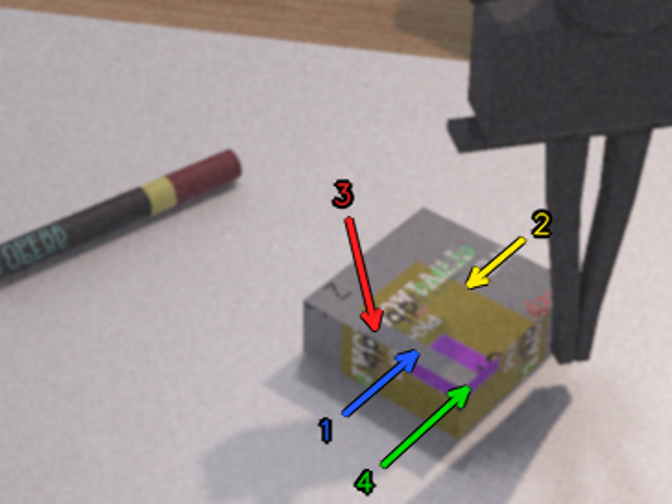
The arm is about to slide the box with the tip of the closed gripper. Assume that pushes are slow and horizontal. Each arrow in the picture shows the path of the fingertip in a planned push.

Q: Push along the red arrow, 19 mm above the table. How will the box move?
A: It slides, and turns counterclockwise by about 30° (seen from above).
